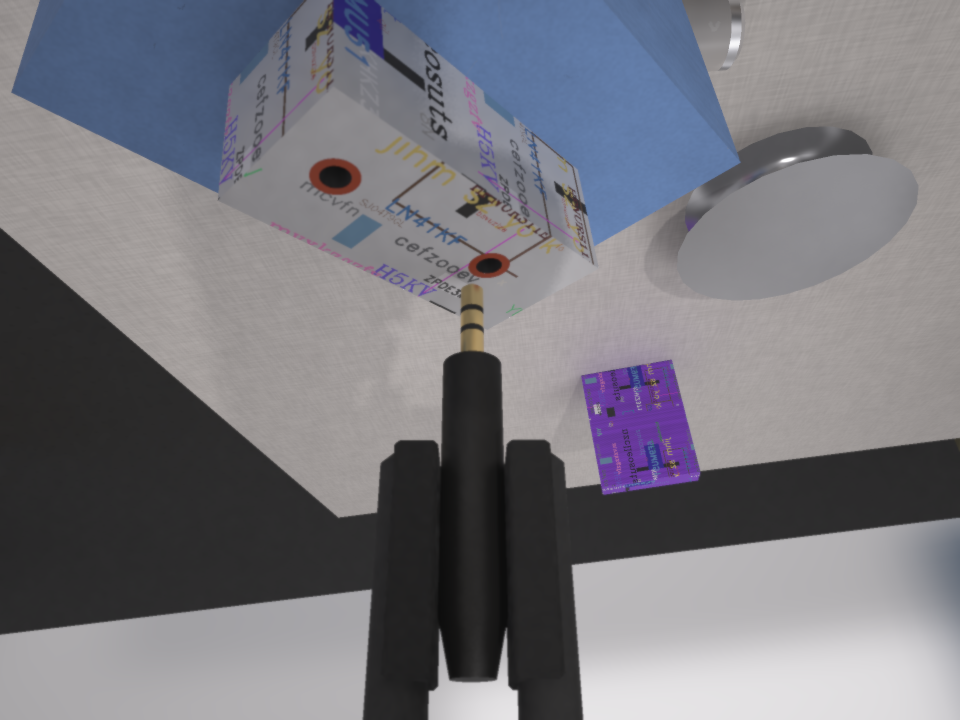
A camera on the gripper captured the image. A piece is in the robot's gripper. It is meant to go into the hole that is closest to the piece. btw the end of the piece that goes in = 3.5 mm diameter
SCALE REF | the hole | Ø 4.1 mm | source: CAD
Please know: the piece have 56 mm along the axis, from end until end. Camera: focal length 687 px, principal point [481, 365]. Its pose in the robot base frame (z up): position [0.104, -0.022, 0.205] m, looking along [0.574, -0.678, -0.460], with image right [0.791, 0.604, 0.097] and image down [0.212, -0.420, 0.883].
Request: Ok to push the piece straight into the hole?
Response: Not yet. Swing the piece's back end 5° right and 3° to the far side, pivoting on its tip. Move the piece 3.0 mm right and 2.1 mm to the near side. Then guide it straight in.

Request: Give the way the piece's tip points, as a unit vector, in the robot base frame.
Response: [0.10, 0.02, -0.99]

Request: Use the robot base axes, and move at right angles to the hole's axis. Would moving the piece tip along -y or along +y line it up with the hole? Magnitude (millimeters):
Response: 3.6 mm +y

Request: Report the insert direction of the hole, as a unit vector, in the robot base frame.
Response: [0.00, 0.00, -1.00]

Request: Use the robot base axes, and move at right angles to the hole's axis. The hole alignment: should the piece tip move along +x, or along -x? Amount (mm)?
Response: 0.9 mm +x

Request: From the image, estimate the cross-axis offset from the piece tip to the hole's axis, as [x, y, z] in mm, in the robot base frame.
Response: [0.9, 3.6, 0.0]
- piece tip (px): [472, 288]
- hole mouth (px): [489, 265]
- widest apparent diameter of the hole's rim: 26 px
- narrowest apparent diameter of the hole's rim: 15 px
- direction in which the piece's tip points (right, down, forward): [-0.01, -0.86, 0.50]
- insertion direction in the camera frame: [-0.10, -0.88, 0.46]
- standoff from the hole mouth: 2.4 mm
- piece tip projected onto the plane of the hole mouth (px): [470, 275]
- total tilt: 6°
